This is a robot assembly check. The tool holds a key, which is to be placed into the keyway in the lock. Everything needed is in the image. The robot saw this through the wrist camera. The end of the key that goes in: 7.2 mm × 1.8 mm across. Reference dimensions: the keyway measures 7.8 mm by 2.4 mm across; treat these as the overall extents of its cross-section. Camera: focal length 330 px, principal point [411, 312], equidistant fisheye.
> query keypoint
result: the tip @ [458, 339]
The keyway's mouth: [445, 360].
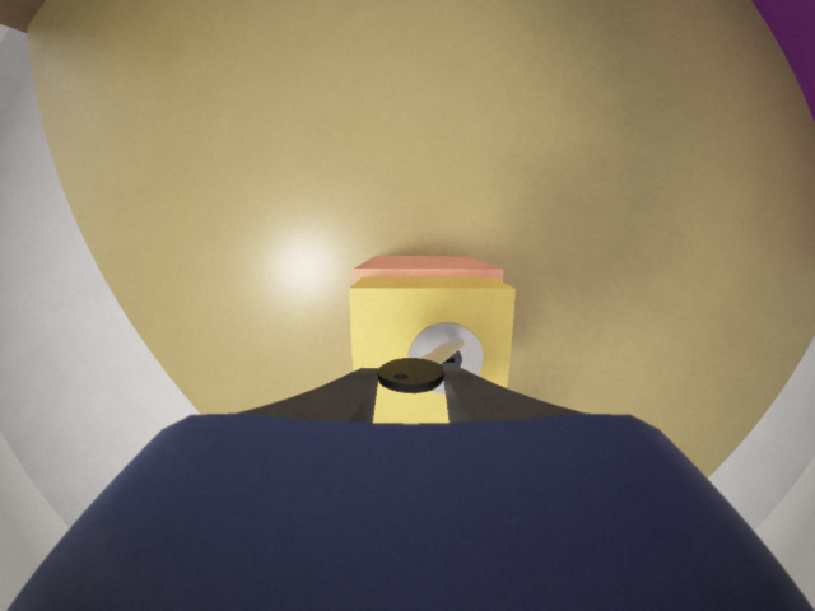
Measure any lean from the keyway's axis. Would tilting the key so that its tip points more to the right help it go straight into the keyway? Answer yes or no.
no
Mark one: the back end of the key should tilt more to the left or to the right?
right
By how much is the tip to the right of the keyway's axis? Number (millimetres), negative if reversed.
+7.2
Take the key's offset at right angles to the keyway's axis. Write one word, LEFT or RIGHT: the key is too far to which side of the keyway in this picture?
RIGHT
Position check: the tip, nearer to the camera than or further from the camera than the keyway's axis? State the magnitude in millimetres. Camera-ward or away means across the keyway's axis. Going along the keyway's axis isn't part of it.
8.0 mm nearer
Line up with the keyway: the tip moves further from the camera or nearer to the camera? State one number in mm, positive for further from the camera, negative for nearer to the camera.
+8.0
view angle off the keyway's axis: 22.4°
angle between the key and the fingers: 29.9°
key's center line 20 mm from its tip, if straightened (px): [466, 358]
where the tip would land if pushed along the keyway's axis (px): [456, 336]
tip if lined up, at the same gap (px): [446, 363]
